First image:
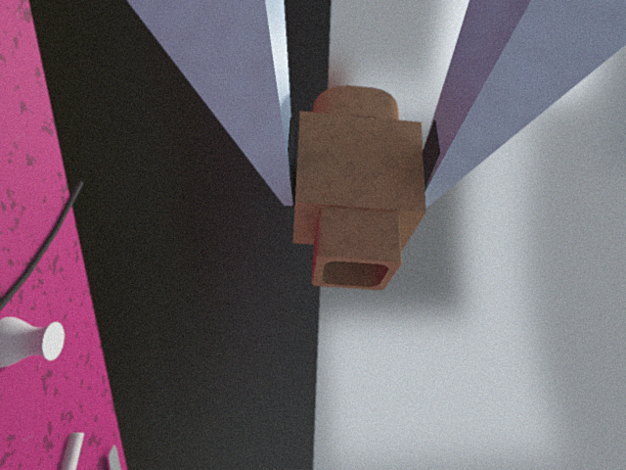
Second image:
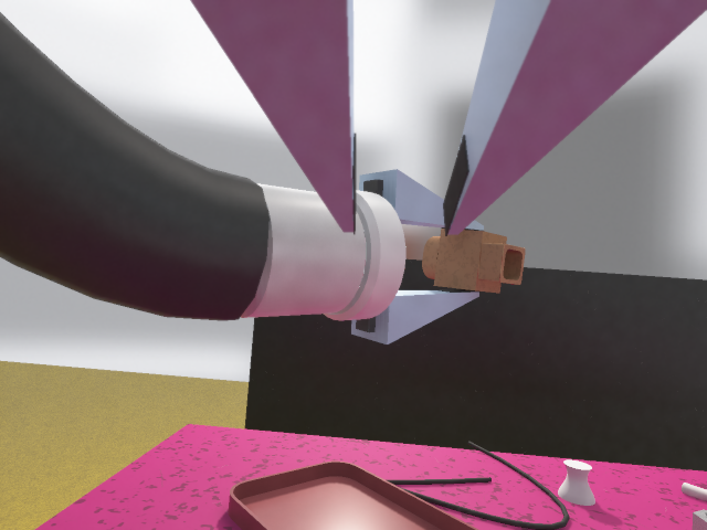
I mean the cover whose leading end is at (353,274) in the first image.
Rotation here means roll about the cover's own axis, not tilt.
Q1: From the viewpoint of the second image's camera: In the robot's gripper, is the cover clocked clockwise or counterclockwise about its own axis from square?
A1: clockwise
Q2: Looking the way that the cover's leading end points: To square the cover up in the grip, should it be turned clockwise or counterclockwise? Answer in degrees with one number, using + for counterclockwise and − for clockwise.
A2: -4
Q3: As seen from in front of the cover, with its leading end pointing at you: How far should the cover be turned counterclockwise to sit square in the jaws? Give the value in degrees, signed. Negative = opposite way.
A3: 4
